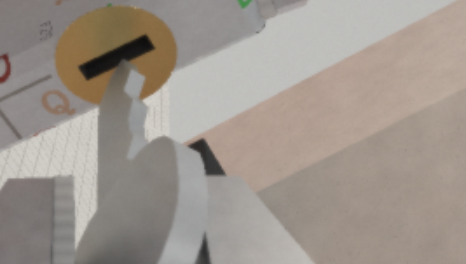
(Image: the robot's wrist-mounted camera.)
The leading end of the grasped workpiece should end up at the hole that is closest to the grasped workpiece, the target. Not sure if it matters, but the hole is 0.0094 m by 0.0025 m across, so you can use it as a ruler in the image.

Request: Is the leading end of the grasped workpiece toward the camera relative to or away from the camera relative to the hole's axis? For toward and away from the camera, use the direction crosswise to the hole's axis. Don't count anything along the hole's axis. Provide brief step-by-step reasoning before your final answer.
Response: Tip at (124, 70), hole at (116, 57)
Gap along the axis ≈ 1.3 mm
Pushed straight in, it lands at (123, 64)
Its miss has a component of 8.0 px away from the camera
Scale that way ≈ 6.71 px/mm
Offset = 8.0 / 6.71 = 1.2 mm
Answer: away
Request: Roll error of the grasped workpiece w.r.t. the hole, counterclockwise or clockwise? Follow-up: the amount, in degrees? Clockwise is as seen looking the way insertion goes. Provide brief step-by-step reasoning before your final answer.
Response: Across its tip, its midline runs from (117, 67) to (131, 74)
Matched to the hole, that would run from (120, 64) to (127, 77)
So it's rolled about 31° counterclockwise
Answer: 31 deg counterclockwise
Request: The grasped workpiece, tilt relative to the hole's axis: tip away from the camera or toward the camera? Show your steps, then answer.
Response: If it were straight, the grasped workpiece would be seen about 37° from end-on
It's seen about 28° from end-on
Its rear end leans 37 - 28 = 9° toward the camera, so its tip points away from the camera
Answer: away
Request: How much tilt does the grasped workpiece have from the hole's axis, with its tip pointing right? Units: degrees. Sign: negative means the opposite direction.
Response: 3
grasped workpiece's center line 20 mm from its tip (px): (126, 161)
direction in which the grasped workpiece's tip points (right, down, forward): [-0.01, -0.51, 0.86]
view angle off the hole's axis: 36 deg
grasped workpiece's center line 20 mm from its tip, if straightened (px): (140, 182)
